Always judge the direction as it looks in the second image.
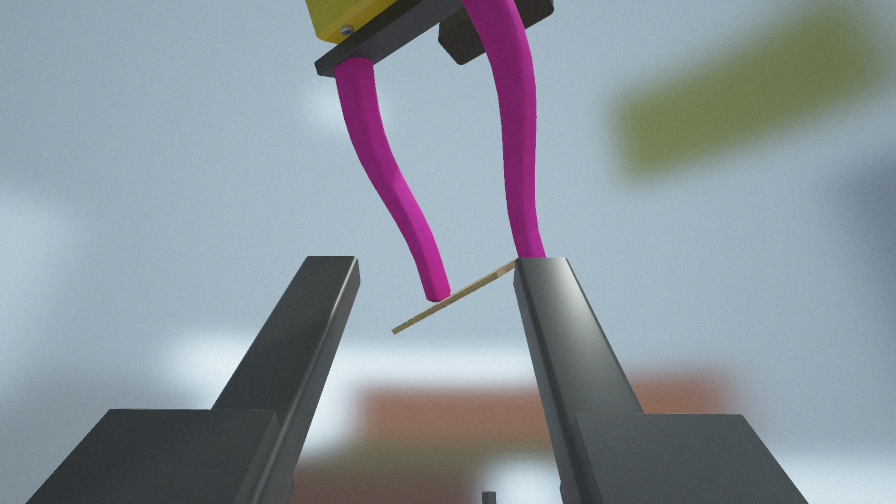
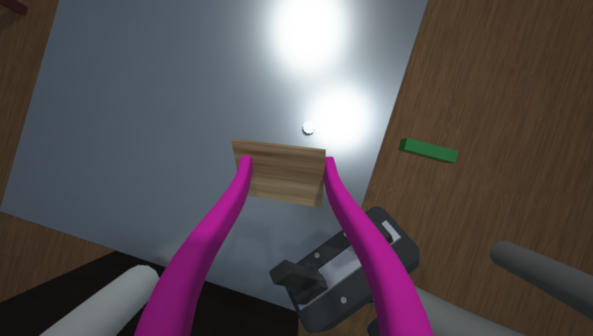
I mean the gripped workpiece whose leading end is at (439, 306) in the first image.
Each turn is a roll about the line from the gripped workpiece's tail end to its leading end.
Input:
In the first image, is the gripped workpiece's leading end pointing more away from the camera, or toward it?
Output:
toward

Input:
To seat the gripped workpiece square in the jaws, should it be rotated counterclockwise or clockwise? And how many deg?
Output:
15.8° counterclockwise
